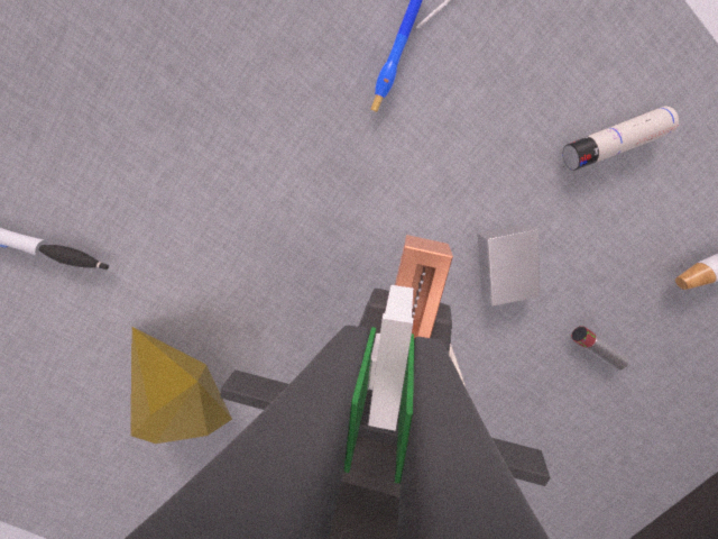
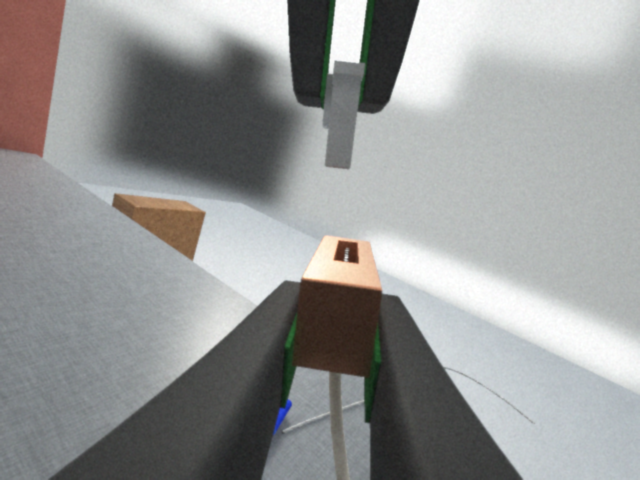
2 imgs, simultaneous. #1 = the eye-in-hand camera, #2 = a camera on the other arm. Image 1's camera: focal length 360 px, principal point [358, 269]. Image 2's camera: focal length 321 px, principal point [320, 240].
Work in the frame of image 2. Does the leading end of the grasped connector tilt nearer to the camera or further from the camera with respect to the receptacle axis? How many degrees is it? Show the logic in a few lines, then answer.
If it were straight, the grasped connector would be seen about 92° from end-on
It's seen about 89° from end-on
Its back end leans 92 - 89 = 3° nearer to the camera, so its leading end points further from the camera
Answer: further, 3°

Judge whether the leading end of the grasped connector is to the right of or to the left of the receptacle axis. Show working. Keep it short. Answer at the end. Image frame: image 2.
Leading end at [335, 167], receptacle at [347, 250]
Gap along the axis ≈ 18.8 mm
Pushed straight in, it lands at [326, 247]
Its miss has a component of 20.8 px to the left
Scale that way ≈ 4.2 px/mm
Offset = 20.8 / 4.2 = 5.0 mm
Answer: left

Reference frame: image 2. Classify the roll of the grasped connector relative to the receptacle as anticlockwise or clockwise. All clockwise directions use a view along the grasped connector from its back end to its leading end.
anticlockwise

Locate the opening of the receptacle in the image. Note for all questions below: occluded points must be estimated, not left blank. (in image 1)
[416, 303]

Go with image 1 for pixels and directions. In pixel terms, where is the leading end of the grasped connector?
[395, 330]

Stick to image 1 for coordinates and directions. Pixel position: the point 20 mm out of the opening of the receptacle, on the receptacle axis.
[416, 336]

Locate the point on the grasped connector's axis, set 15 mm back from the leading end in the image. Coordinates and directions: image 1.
[390, 367]

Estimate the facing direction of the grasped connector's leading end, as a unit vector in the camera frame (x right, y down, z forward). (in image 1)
[0.16, -0.33, 0.93]

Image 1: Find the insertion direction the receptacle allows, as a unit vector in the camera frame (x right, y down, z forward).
[0.15, -0.29, 0.95]

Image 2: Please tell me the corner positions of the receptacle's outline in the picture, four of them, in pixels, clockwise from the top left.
[338, 239], [357, 242], [359, 264], [332, 260]

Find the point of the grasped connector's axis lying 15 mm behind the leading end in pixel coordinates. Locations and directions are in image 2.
[343, 96]

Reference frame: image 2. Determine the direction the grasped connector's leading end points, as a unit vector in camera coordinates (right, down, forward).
[-0.10, 0.97, 0.23]

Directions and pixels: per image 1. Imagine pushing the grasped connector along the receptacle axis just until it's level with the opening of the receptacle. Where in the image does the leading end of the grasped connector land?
[399, 301]

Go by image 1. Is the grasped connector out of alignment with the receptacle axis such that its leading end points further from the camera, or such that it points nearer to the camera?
nearer

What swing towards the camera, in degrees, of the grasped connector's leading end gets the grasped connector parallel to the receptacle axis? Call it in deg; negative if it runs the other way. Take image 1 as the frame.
-3
